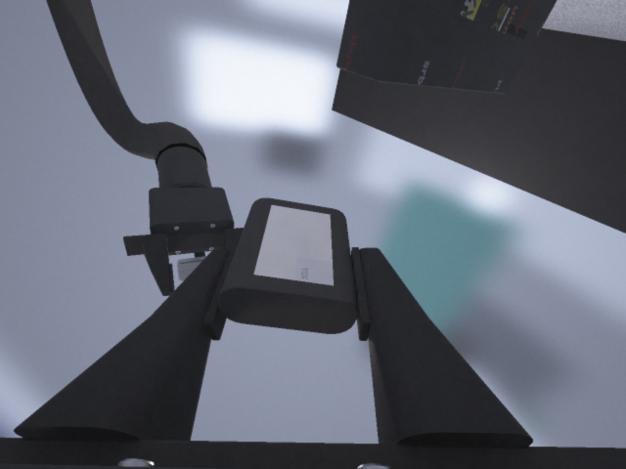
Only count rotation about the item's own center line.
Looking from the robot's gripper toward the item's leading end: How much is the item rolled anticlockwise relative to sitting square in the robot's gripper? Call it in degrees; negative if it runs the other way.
-13

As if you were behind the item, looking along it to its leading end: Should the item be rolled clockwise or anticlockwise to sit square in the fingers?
anticlockwise
